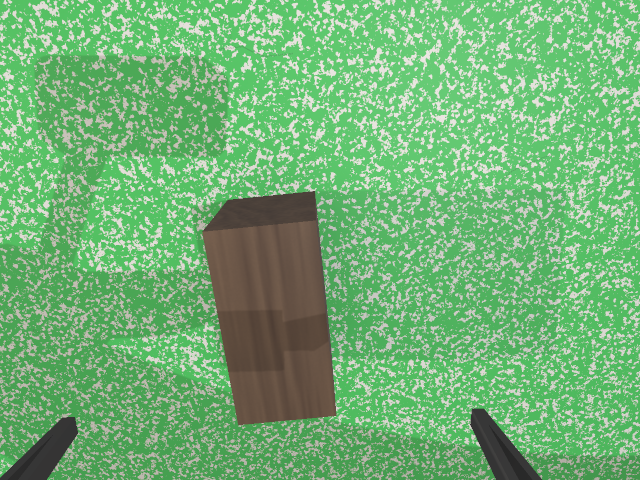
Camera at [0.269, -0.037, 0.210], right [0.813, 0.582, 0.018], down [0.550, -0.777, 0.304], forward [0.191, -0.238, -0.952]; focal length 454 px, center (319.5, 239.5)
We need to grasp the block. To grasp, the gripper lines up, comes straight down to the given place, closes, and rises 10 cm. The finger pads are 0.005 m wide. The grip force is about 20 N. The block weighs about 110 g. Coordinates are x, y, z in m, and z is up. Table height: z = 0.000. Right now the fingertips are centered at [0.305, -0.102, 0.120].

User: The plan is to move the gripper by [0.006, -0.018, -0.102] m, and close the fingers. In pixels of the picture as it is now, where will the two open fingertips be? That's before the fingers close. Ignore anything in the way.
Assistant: [179, 306] and [381, 302]

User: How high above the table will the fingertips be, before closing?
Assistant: 0.018 m

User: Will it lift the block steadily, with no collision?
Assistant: Yes
